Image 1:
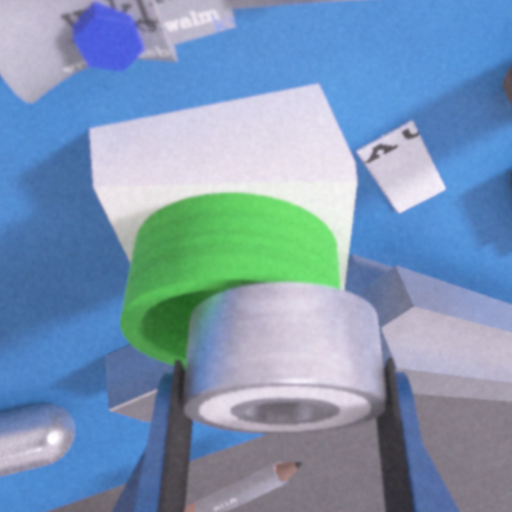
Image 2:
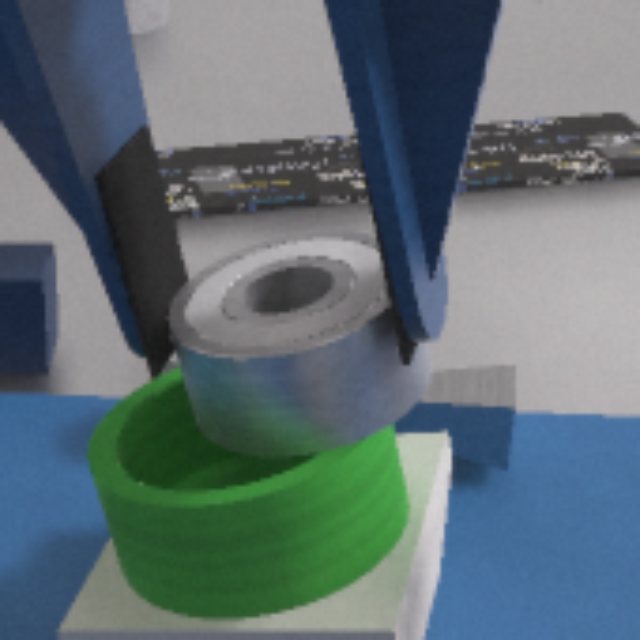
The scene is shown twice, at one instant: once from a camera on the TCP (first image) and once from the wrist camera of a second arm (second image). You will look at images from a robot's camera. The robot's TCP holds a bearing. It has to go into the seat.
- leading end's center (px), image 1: [284, 324]
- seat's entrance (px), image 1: [233, 334]
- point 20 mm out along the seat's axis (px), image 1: [227, 441]
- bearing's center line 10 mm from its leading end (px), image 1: [284, 377]
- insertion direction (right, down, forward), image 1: [-0.01, -0.80, 0.60]
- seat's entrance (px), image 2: [234, 419]
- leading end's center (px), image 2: [311, 385]
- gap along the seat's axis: 0.11 cm
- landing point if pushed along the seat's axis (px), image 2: [312, 392]
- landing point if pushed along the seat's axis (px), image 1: [284, 318]

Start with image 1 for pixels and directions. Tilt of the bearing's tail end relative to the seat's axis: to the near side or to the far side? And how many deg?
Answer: far side, 3°

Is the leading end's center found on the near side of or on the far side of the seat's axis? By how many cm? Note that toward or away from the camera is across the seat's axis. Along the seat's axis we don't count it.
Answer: near side, 0.70 cm

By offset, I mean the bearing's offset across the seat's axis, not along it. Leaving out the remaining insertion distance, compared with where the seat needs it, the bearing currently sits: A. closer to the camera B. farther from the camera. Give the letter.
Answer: A
